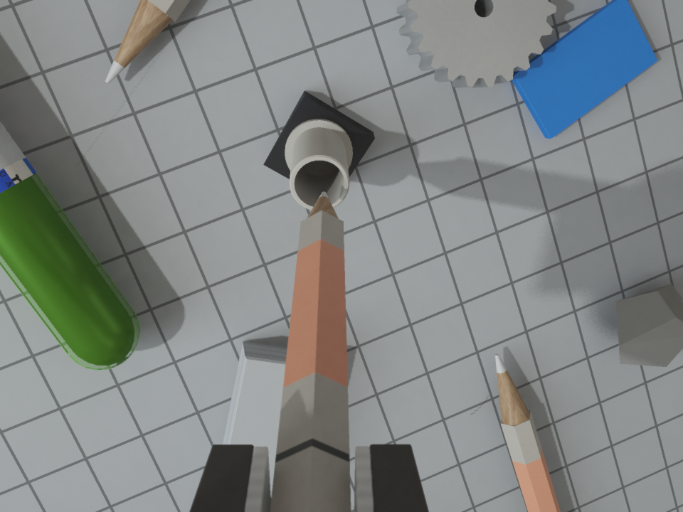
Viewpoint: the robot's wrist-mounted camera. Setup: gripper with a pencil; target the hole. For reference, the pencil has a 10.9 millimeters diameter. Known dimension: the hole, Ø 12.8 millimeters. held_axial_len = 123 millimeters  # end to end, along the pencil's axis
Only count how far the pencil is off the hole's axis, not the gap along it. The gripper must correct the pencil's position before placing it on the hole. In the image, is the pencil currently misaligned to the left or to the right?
To the right
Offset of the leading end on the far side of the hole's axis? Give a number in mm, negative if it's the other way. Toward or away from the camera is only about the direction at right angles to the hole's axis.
1.7
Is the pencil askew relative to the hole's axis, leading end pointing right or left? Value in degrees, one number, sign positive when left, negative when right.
-1.6
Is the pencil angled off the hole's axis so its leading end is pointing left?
No
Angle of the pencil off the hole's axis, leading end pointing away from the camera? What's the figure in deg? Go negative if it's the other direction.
0.2
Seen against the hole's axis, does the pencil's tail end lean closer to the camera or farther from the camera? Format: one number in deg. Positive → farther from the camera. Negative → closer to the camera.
-0.2
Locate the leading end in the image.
(323, 193)
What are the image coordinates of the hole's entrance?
(319, 184)
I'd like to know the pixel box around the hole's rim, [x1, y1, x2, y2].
[294, 160, 344, 207]
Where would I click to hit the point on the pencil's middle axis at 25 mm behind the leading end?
(322, 235)
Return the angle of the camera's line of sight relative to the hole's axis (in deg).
21.2
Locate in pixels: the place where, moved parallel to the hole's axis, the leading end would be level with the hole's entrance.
(323, 190)
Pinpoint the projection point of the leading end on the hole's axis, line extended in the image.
(319, 187)
